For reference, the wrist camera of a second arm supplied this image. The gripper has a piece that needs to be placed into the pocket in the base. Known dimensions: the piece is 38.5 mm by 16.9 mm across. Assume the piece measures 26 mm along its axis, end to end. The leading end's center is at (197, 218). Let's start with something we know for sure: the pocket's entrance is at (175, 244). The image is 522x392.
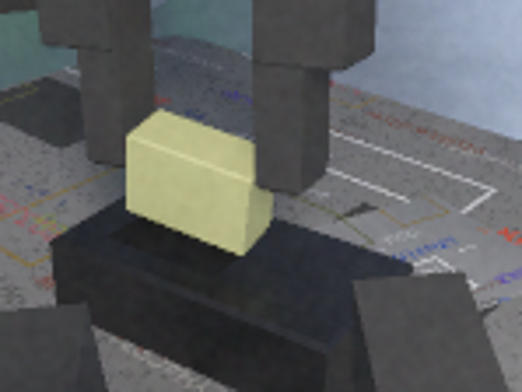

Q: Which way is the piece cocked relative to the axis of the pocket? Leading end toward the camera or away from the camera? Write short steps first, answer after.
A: If it were straight, the piece would be seen about 60° from end-on
It's seen about 52° from end-on
Its upper end leans 60 - 52 = 8° toward the camera, so its leading end points away from the camera
Answer: Away
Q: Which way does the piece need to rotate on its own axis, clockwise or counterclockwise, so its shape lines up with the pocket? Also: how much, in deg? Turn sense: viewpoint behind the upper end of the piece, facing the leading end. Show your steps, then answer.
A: Across its leading end, its midline runs from (144, 197) to (253, 241)
Matched to the pocket, that would run from (147, 194) to (250, 244)
So it's rolled about 6° counterclockwise
Answer: Clockwise, 6 degrees
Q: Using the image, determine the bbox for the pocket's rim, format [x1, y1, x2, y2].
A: [105, 214, 246, 278]
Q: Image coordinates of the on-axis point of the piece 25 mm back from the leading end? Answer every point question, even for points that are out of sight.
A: (201, 146)
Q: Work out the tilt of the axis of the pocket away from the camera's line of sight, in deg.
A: 59 degrees
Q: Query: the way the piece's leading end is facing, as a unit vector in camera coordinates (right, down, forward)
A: [-0.06, 0.74, 0.67]
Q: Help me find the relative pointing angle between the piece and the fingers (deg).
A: 17 degrees
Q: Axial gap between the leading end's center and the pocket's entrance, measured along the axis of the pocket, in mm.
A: 10.5 mm
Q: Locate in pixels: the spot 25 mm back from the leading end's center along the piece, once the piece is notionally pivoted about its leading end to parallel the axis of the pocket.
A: (197, 139)
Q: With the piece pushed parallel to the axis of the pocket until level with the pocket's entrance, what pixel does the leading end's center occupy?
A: (197, 249)
